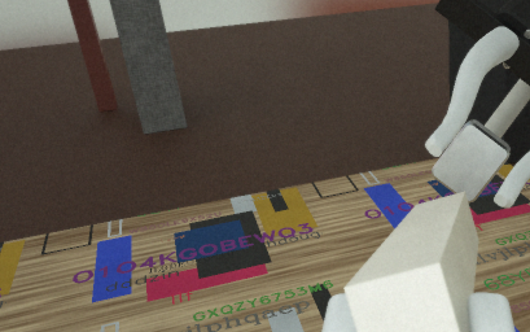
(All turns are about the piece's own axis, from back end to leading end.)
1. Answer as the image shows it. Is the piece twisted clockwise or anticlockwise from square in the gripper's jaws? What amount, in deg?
anticlockwise, 16°
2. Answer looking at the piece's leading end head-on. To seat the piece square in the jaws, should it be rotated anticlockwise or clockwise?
anticlockwise
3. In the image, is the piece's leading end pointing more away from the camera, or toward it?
away
